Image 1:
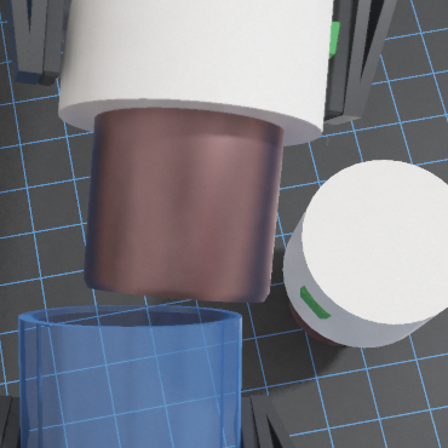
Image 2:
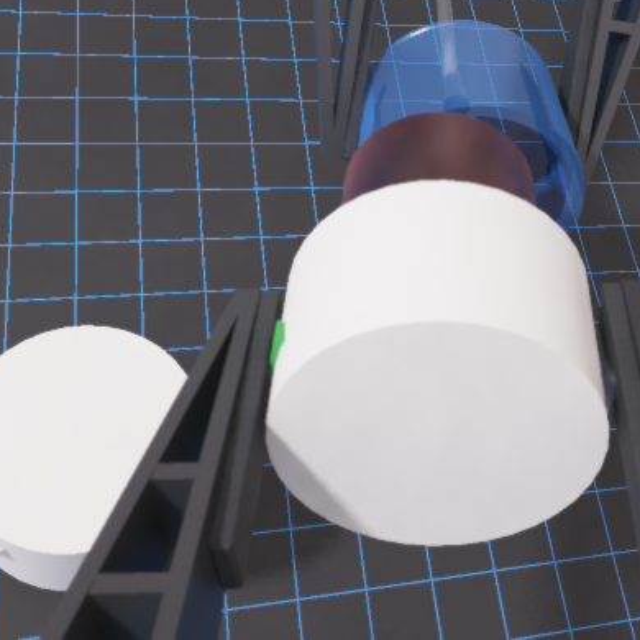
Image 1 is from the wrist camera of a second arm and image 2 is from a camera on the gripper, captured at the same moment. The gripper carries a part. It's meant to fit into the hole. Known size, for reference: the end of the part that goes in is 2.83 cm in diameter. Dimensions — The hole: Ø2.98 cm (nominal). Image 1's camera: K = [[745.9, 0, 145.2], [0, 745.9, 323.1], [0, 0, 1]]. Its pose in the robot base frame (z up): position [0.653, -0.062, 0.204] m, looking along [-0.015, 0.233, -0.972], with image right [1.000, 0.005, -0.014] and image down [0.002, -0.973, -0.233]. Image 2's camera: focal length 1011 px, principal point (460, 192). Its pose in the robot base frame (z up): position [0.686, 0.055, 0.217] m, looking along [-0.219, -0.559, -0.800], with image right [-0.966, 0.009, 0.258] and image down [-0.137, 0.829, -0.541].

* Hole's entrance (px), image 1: (130, 314)
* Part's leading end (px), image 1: (175, 293)
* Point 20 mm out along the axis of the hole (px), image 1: (130, 187)
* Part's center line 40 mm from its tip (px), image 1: (197, 23)
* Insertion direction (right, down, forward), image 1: [0.00, 0.99, 0.12]
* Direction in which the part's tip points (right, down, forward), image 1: [-0.08, 0.99, 0.09]
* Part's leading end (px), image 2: (439, 187)
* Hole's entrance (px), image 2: (473, 201)
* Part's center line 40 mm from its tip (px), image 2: (438, 388)
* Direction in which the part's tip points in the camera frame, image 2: [-0.01, -0.60, 0.80]
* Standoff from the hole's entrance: 3.7 mm
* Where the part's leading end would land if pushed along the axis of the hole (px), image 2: (437, 173)
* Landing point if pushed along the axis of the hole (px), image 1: (175, 317)
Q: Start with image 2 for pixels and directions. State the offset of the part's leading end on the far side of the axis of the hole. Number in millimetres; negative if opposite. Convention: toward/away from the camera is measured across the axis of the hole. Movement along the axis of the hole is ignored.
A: -6.6
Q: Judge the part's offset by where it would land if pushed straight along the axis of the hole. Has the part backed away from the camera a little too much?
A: No
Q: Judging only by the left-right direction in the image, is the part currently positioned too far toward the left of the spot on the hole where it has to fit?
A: Yes
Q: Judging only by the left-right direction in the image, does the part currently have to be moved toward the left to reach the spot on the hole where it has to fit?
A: No
